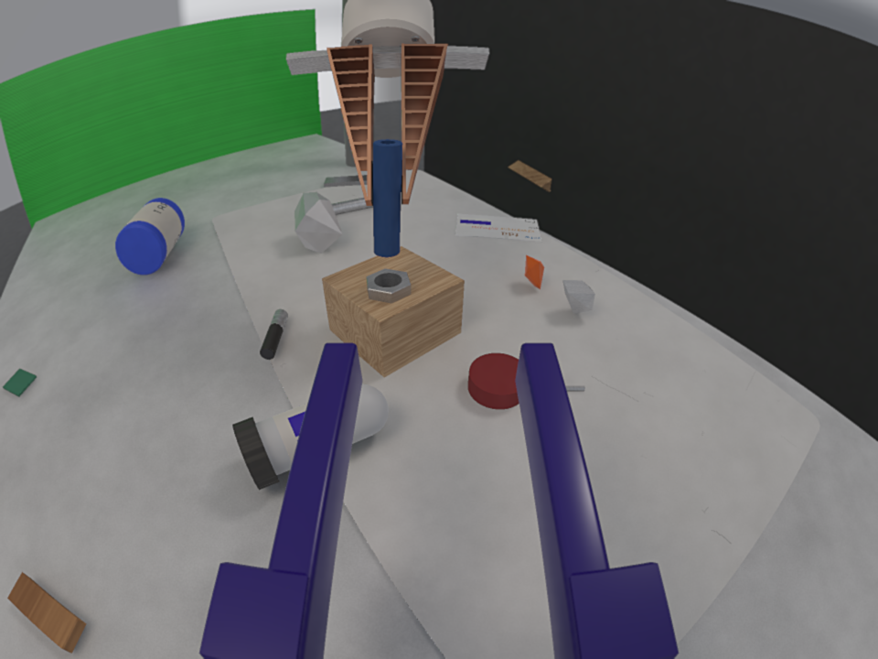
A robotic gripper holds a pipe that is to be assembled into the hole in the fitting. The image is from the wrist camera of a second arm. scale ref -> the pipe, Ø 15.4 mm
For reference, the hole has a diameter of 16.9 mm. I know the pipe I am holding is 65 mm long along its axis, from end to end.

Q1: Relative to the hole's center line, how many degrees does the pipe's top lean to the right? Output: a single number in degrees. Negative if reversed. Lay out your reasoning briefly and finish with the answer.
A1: Bottom at [386, 251]
50 mm back along its center line: [387, 168]
If it were straight, that would be at [383, 168]
The difference has a component of 3.8 px to the right
At about 1.89 px/mm, that's 3.8 / 1.89 = 2.0 mm
Its top leans asin(2.0 / 50) = 2° that way, so its bottom points to the left
Final answer: 2
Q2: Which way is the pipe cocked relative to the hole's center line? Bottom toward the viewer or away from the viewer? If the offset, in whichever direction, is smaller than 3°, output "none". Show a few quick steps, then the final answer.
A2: Bottom at [386, 251]
50 mm back along its center line: [387, 168]
If it were straight, that would be at [383, 168]
The difference has a component of 0.3 px away from the viewer
At about 0.54 px/mm, that's 0.3 / 0.54 = 0.6 mm
Its top leans asin(0.6 / 50) = 1° that way, so its bottom points toward the viewer
Final answer: none
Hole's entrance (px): [388, 280]
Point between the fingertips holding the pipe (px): [387, 202]
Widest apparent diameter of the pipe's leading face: 26 px
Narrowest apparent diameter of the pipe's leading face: 12 px
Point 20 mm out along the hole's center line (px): [386, 250]
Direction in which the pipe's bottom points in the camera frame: [-0.06, 0.80, 0.60]
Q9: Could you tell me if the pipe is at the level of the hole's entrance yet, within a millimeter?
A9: No
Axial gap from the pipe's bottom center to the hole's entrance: 18.8 mm
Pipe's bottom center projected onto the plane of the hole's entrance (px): [388, 278]
